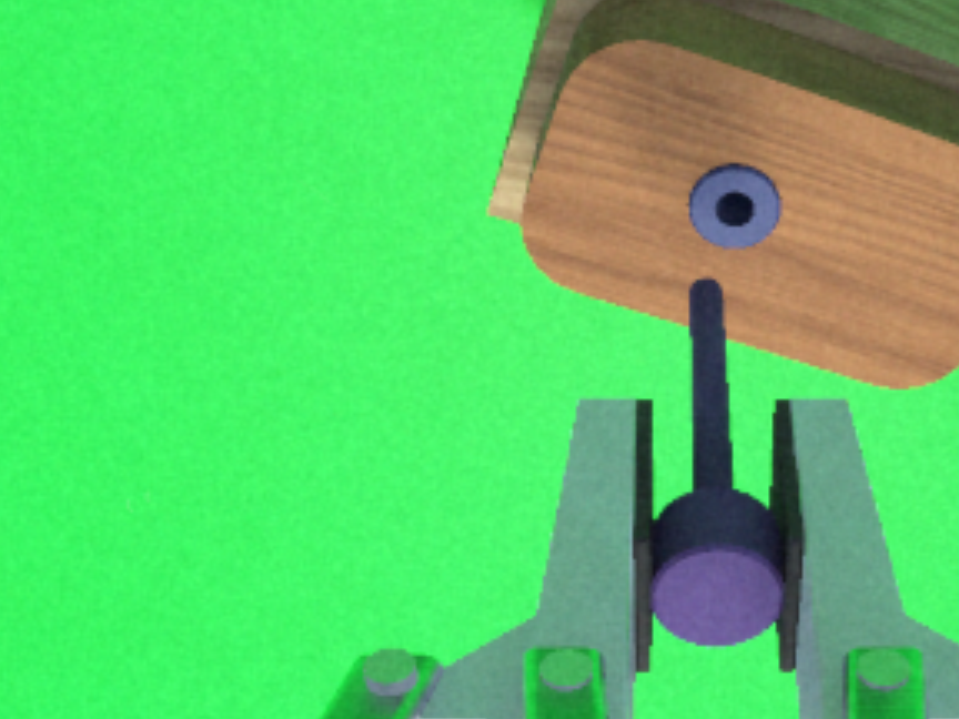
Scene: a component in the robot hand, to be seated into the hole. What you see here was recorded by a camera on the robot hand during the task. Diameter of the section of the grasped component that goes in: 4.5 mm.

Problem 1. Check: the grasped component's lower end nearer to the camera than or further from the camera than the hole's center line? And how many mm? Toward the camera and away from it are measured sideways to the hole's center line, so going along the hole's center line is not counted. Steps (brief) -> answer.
Tip at (706, 291), hole at (734, 209)
Gap along the axis ≈ 15.4 mm
Pushed straight in, it lands at (705, 236)
Its miss has a component of 26.2 px further from the camera
Scale that way ≈ 6.17 px/mm
Offset = 26.2 / 6.17 = 4.2 mm
Answer: 4.2 mm further

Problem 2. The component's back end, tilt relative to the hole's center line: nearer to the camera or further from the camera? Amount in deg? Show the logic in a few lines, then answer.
Tip at (706, 291)
50 mm back along its center line: (714, 517)
If it were straight, that would be at (706, 529)
The difference has a component of 11.7 px nearer to the camera
At about 7.22 px/mm, that's 11.7 / 7.22 = 1.6 mm
Its back end leans asin(1.6 / 50) = 2° that way, so its tip points further from the camera
Answer: 2 degrees nearer

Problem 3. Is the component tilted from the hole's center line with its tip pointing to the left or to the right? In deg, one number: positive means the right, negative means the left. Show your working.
Tip at (706, 291)
50 mm back along its center line: (714, 517)
If it were straight, that would be at (706, 529)
The difference has a component of 8.8 px to the right
At about 9.37 px/mm, that's 8.8 / 9.37 = 0.9 mm
Its back end leans asin(0.9 / 50) = 1° that way, so its tip points to the left
Answer: -1
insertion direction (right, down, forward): [0.05, -0.60, 0.80]
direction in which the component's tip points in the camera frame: [0.03, -0.57, 0.82]
